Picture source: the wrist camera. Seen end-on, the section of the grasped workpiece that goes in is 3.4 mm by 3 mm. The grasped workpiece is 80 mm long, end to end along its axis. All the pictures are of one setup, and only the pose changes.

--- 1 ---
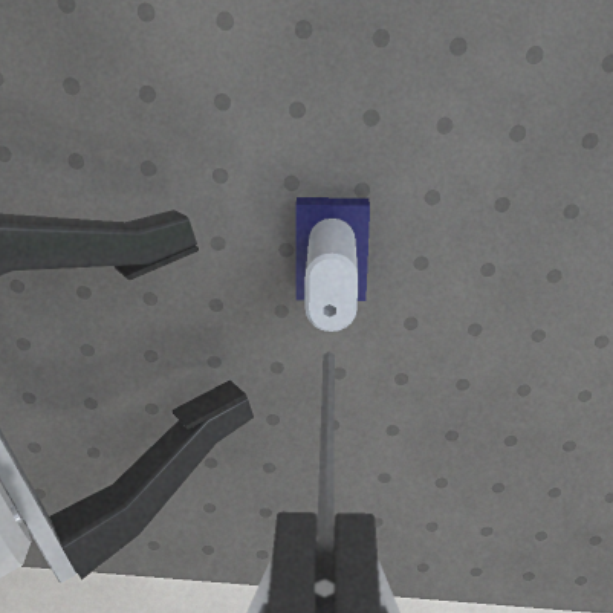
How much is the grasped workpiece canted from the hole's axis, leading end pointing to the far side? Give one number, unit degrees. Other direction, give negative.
0.0
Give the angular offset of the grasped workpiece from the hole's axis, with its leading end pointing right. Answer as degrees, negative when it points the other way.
0.0
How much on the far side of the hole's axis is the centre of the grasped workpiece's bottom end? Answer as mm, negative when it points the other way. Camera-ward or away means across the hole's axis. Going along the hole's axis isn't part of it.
0.0
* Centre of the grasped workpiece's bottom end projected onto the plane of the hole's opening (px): x=329, y=310

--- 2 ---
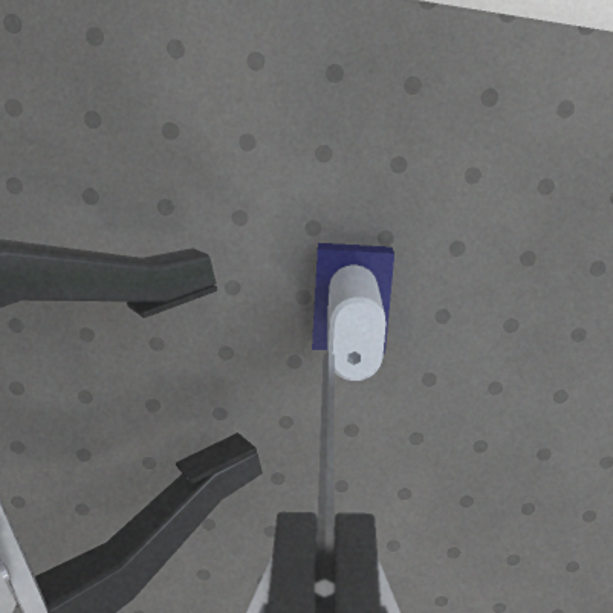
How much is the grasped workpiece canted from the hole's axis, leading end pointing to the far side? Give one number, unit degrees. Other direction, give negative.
-5.9
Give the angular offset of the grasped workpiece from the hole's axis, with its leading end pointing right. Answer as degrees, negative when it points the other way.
+1.3
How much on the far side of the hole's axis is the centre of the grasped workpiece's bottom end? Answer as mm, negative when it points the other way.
-6.2
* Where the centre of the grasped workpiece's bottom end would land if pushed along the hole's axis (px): x=328, y=339

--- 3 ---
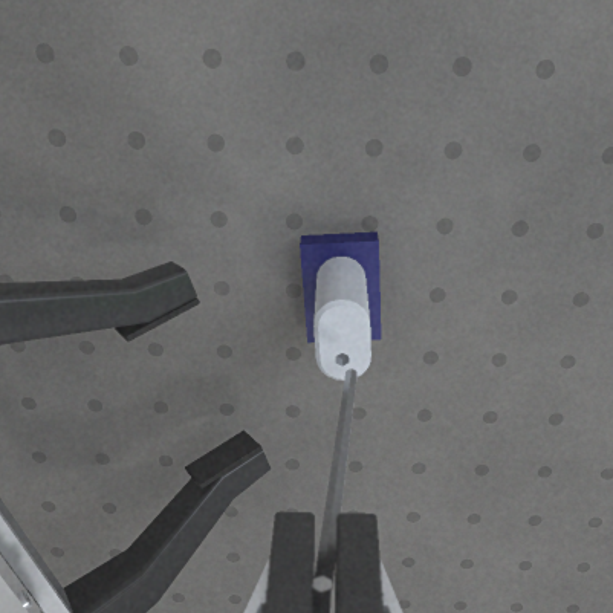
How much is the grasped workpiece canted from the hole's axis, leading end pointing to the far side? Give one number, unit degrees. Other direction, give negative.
+4.2
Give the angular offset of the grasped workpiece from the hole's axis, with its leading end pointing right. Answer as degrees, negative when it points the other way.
+4.5
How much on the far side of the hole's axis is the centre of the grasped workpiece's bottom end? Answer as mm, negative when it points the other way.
-1.5
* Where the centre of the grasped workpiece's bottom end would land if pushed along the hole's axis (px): x=350, y=354

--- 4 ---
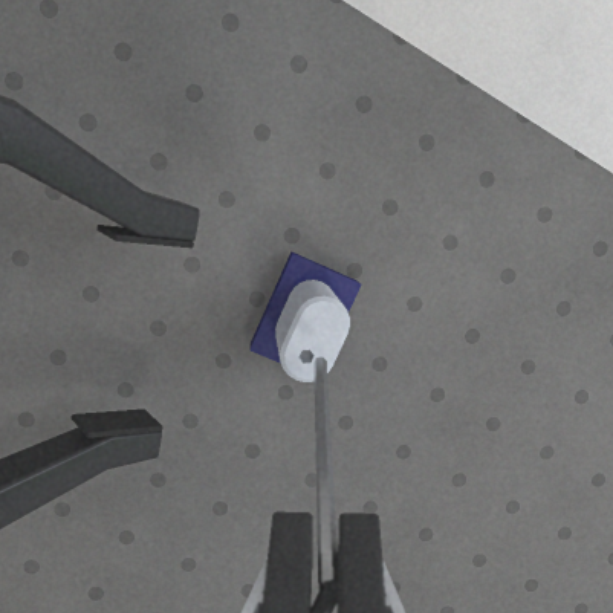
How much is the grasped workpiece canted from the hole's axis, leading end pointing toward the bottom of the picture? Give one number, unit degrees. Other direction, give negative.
-13.7
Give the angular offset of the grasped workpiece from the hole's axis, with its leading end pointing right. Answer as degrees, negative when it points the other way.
+4.6
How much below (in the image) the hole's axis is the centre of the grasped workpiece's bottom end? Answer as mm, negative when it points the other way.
-1.2
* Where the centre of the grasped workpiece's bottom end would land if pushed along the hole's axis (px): x=316, y=352

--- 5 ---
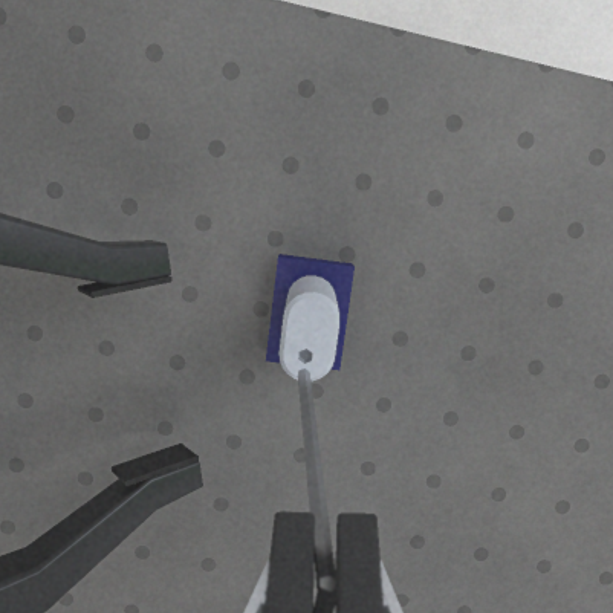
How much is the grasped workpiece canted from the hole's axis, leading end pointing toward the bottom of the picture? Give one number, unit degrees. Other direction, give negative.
-10.3
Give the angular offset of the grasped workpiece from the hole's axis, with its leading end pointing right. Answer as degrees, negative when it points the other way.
-3.2
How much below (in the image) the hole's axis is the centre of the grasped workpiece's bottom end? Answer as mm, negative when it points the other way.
+2.6
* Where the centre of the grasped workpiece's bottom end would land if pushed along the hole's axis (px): x=303, y=365
